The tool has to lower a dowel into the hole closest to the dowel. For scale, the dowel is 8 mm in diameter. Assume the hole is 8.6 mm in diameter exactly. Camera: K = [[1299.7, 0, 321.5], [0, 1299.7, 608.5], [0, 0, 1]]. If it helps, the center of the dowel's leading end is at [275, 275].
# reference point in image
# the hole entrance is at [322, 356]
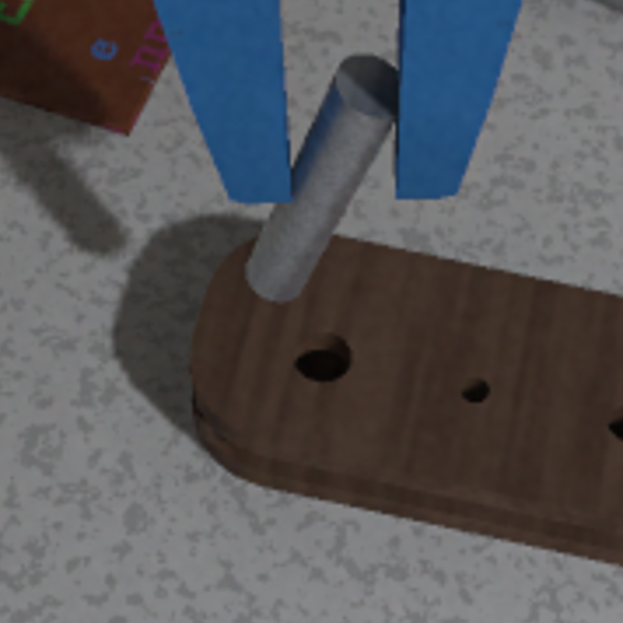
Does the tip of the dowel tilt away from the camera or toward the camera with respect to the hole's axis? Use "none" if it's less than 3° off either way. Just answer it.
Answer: Away

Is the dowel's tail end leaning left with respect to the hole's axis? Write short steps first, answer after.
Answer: Tip at [275, 275]
30 mm back along its center line: [346, 134]
If it were straight, that would be at [282, 108]
The difference has a component of 66.2 px right
At about 8.95 px/mm, that's 66.2 / 8.95 = 7.4 mm
Its tail end leans asin(7.4 / 30) = 14° that way, so its tip points left
Answer: No

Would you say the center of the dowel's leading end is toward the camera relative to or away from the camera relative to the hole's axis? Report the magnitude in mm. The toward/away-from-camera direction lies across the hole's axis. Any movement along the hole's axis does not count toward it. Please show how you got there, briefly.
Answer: Tip at [275, 275], hole at [322, 356]
Gap along the axis ≈ 16.2 mm
Pushed straight in, it lands at [272, 344]
Its miss has a component of 7.9 px away from the camera
Scale that way ≈ 5.86 px/mm
Offset = 7.9 / 5.86 = 1.3 mm
Answer: Away, 1.3 mm
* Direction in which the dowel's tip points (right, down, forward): [-0.30, 0.29, 0.91]
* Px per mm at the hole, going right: 6.9
